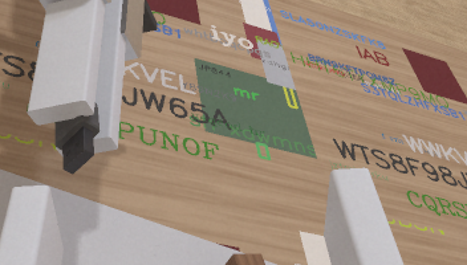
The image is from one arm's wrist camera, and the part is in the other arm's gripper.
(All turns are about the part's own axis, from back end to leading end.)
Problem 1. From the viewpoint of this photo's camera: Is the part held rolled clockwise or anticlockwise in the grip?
anticlockwise
